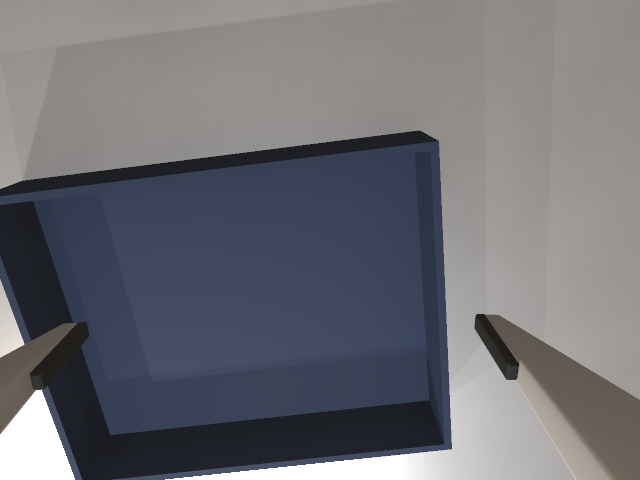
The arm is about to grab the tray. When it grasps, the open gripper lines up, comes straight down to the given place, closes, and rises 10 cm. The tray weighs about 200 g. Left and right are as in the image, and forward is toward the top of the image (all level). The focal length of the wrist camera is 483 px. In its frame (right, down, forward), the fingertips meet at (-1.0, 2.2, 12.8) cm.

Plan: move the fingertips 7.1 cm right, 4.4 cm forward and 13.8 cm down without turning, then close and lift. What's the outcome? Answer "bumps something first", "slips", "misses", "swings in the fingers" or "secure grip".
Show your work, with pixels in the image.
Open fingertips: (337, 113) and (539, 109)
Their height above the table: 0.5 cm
Way in: clear.
Between the pads: nothing. They close 0.8 cm to the side of it.
Answer: misses

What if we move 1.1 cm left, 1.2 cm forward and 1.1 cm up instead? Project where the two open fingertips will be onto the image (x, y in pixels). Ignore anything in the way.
(13, 309) and (448, 300)

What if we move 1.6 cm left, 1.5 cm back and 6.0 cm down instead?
(122, 285) and (382, 280)
